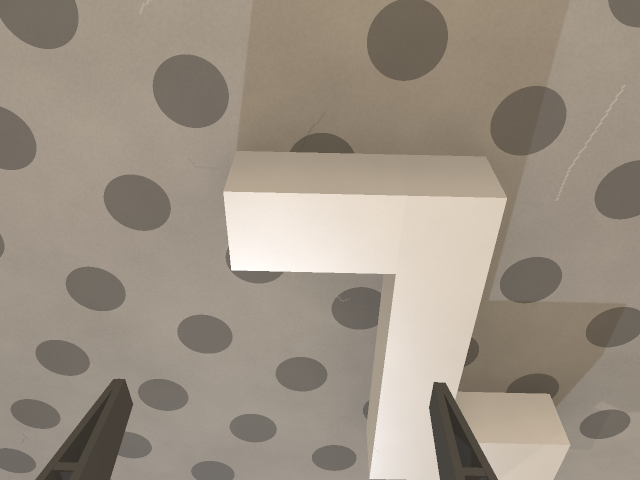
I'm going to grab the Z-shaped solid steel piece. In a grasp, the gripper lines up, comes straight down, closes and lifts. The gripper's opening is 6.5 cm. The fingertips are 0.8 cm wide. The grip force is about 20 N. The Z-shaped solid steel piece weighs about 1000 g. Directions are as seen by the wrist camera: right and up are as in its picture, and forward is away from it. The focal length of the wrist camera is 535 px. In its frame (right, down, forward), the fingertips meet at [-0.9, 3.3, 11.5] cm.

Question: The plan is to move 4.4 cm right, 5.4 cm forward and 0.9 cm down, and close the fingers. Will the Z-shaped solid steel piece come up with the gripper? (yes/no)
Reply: no

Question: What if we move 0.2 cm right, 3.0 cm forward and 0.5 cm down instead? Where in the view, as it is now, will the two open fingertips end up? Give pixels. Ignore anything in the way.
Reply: [175, 377] and [414, 379]

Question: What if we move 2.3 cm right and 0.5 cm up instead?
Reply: [236, 368] and [539, 372]

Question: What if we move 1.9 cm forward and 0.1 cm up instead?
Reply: [156, 368] and [415, 370]
